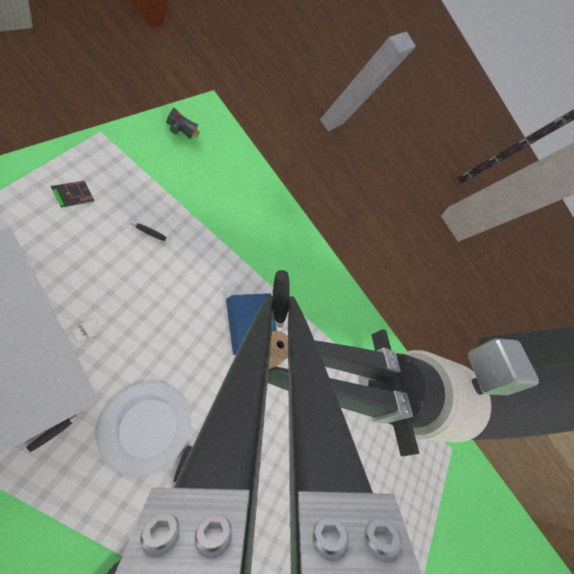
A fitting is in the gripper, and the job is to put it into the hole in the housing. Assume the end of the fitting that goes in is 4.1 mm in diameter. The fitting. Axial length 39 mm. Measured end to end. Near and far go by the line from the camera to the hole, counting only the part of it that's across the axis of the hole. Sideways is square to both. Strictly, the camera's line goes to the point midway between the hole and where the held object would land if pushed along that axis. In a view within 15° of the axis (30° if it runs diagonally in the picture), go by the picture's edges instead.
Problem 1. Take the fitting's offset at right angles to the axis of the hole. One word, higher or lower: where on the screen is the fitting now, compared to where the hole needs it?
higher
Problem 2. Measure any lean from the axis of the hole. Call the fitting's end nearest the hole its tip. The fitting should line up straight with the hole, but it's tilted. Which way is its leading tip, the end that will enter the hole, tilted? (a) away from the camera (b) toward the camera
a
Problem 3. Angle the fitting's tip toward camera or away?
toward
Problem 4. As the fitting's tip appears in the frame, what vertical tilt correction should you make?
Tip tilted up
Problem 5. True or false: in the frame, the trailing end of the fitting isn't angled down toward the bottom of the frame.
True
